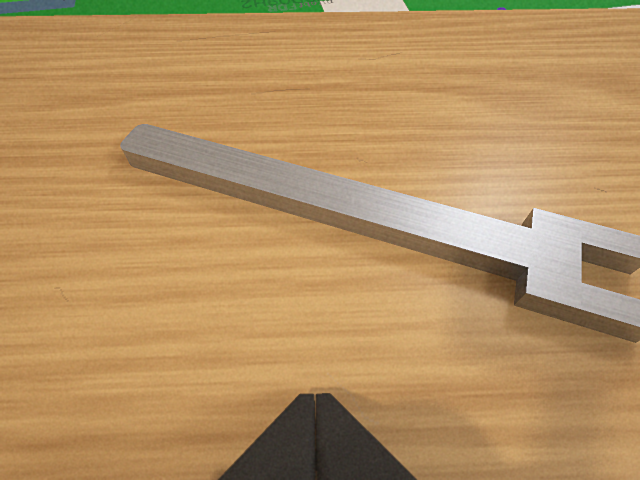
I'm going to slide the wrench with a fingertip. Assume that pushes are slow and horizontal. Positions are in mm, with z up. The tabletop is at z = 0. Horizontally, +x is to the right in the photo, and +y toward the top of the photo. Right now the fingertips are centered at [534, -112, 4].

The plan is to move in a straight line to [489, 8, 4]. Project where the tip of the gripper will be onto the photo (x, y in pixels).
[217, 125]

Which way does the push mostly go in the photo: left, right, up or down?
up

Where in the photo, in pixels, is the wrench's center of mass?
[380, 214]

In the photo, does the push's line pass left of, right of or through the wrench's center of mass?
Left of it

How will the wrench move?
It slides, and turns clockwise by about 15° (seen from above).
